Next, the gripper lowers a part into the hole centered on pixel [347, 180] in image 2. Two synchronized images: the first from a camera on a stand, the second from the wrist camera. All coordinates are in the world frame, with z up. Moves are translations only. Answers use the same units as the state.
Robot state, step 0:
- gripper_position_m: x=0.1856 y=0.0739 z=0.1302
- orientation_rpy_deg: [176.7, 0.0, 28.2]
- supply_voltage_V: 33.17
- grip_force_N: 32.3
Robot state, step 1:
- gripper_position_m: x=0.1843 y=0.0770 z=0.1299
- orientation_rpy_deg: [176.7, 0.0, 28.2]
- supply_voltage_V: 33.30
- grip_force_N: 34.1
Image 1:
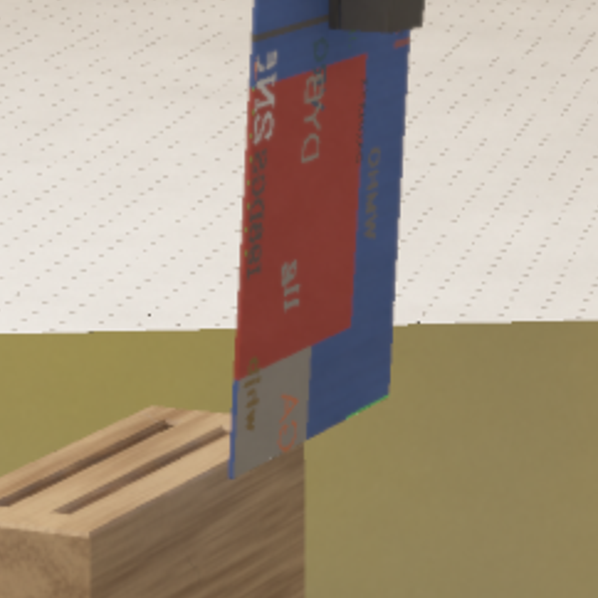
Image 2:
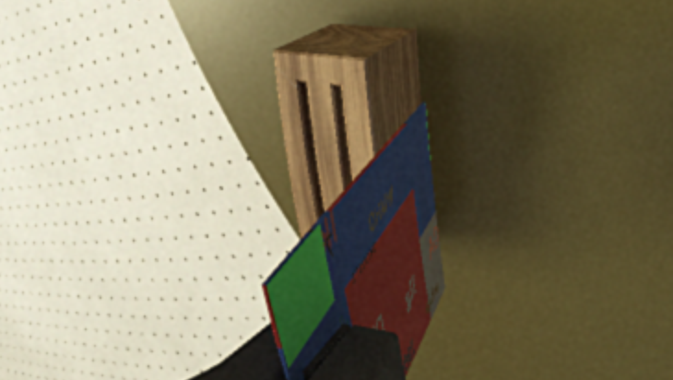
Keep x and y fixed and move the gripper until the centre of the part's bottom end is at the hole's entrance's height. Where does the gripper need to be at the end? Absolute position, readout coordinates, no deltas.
x=0.1843 y=0.0770 z=0.1221

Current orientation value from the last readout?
[176.7, 0.0, 28.2]
